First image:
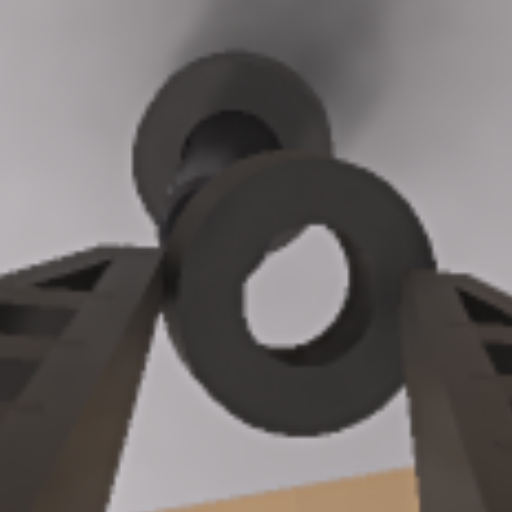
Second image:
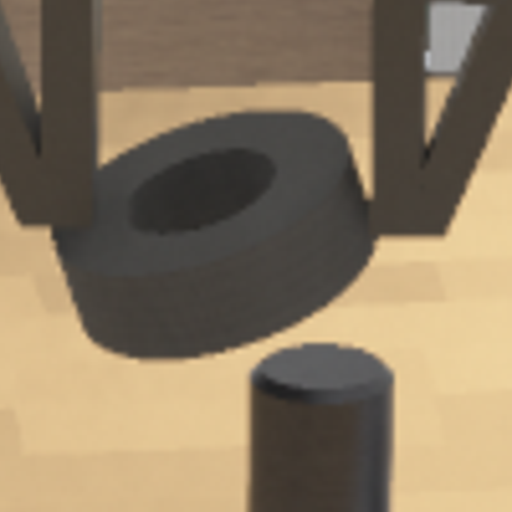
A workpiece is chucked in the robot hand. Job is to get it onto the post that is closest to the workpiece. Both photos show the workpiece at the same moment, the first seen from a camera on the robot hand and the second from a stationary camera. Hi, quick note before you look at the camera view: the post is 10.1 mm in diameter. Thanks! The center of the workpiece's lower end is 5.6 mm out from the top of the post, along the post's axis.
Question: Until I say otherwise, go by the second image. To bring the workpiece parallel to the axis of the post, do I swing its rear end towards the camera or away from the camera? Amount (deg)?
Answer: Away, 7 degrees
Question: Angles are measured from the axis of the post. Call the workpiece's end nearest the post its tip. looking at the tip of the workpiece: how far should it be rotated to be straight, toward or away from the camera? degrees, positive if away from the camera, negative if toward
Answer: -7°
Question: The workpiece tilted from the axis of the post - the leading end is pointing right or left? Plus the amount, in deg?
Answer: Right, 17 degrees
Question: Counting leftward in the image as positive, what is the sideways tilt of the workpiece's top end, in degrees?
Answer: 17°
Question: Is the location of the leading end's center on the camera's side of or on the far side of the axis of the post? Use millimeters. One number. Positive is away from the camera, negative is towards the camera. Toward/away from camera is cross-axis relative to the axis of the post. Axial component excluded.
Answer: 2.2
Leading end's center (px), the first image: (286, 279)
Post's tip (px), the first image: (213, 233)
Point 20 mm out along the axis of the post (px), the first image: (194, 310)
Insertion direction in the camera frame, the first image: [0.02, -0.03, 1.00]
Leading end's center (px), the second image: (230, 278)
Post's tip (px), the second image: (321, 366)
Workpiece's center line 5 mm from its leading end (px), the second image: (208, 217)
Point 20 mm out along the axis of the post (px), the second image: (326, 92)
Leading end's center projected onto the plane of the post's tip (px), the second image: (229, 353)
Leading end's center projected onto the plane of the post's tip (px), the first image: (287, 259)
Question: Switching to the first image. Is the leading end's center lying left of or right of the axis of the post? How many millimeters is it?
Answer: Right, 6.7 mm
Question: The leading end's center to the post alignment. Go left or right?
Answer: Left
